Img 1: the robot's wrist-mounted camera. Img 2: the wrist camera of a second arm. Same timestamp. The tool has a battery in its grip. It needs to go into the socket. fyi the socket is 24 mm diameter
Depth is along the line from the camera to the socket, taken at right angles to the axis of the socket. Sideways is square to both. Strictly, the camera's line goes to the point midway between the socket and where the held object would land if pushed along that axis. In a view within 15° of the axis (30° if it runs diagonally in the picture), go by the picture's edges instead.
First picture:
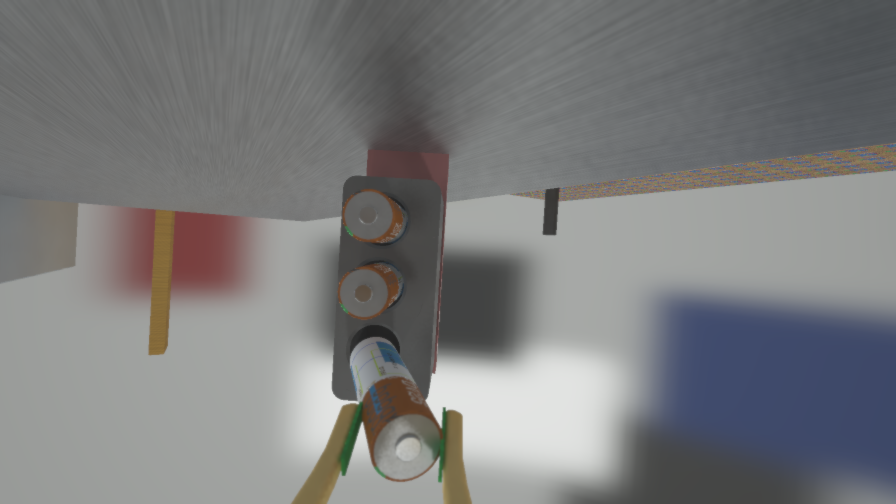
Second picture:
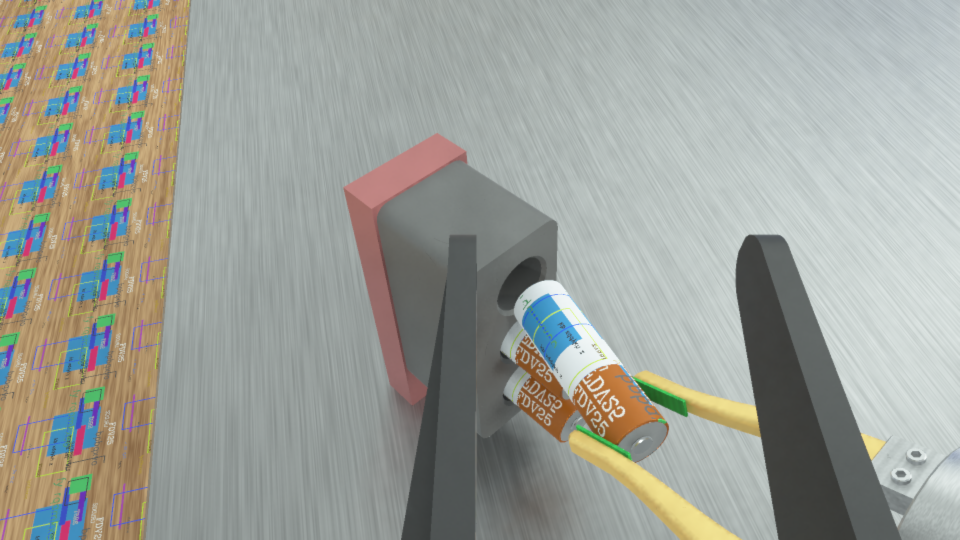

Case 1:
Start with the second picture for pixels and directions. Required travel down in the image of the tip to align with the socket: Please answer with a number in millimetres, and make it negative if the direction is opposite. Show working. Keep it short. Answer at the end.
Tip at (538, 301), socket at (522, 286)
Gap along the axis ≈ 10.8 mm
Pushed straight in, it lands at (518, 287)
Its miss has a component of 2.9 px down in the image
Scale that way ≈ 2.62 px/mm
Offset = 2.9 / 2.62 = 1.1 mm
Answer: -1.1
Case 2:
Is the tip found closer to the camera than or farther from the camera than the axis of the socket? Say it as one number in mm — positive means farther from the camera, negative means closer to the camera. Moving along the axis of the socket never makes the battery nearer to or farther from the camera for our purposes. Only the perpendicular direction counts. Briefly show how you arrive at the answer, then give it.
The second picture: tip at (538, 301), socket at (522, 286)
The first picture: tip at (374, 359), socket at (374, 350)
Let g be the gap along the axis, d the offset away from the second picture's camera, and s the offset downward in the second picture
s ≈ 1.1 mm
In the second picture it looks 8.4 mm out along the axis: 0.87 g + 0.49 d = 8.4
In the first picture it looks 2.3 mm across the axis (right is positive): -0.91 d + 0.41 s = 2.3
Solving: g = 10.8 mm, d = -2.0 mm
Answer: -2.0
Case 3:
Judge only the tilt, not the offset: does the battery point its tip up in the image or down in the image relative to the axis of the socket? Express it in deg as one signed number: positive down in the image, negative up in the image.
-14
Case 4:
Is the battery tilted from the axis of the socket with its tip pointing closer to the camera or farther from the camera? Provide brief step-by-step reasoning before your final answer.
If it were straight, the battery would be seen about 63° from end-on
It's seen about 50° from end-on
Its tail end leans 63 - 50 = 13° closer to the camera, so its tip points farther from the camera
Answer: Farther
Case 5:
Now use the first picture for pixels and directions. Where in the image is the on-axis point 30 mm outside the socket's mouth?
(359, 370)
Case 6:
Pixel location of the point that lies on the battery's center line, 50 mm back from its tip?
(394, 413)
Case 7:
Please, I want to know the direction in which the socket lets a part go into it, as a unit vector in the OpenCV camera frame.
[0.01, -0.01, 1.00]
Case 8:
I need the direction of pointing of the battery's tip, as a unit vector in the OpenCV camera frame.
[-0.31, -0.09, 0.95]
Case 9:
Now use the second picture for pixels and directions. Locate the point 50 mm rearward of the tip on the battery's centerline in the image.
(607, 397)
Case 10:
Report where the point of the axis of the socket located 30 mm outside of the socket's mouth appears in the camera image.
(581, 328)
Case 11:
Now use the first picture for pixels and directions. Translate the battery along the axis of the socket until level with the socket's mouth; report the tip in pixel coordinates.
(378, 353)
